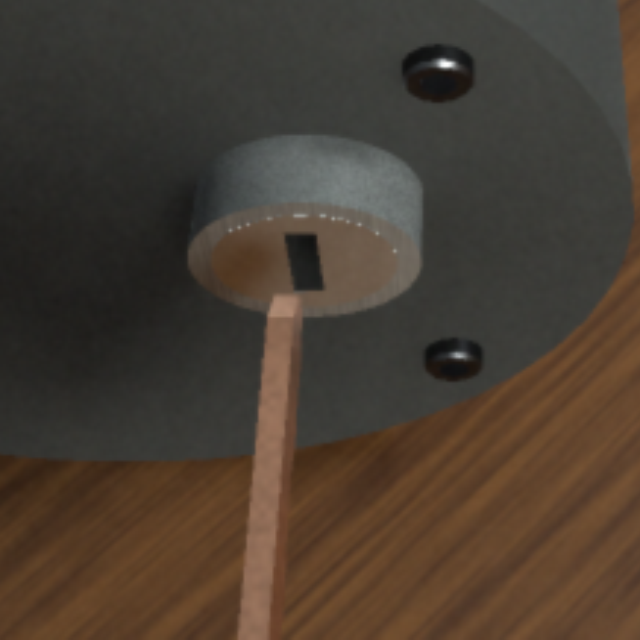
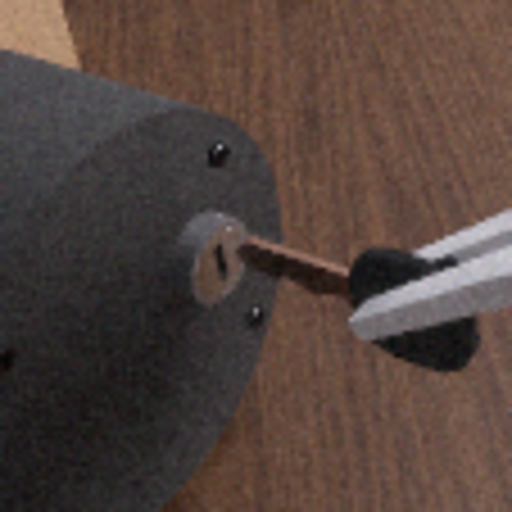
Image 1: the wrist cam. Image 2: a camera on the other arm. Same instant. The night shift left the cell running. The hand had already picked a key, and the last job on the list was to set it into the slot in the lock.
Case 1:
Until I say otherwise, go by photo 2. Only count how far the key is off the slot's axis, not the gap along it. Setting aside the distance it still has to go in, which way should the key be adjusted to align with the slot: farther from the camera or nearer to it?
Farther
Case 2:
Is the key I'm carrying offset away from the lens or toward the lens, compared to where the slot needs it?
It's offset toward the lens.
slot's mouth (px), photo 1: [304, 262]
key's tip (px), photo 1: [288, 303]
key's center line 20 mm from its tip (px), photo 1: [262, 610]
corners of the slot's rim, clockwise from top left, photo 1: [283, 232], [315, 232], [324, 290], [294, 291]
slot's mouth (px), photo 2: [221, 262]
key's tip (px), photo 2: [239, 250]
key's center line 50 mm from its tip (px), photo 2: [456, 325]
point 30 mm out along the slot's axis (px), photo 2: [344, 305]
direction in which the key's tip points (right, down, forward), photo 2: [-0.90, -0.25, 0.35]
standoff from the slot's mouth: 6 mm
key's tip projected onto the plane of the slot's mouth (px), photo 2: [215, 242]
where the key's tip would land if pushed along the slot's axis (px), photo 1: [294, 225]
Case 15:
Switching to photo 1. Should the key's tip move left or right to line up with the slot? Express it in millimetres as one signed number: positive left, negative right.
-1
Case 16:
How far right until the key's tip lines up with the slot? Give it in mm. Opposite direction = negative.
+1
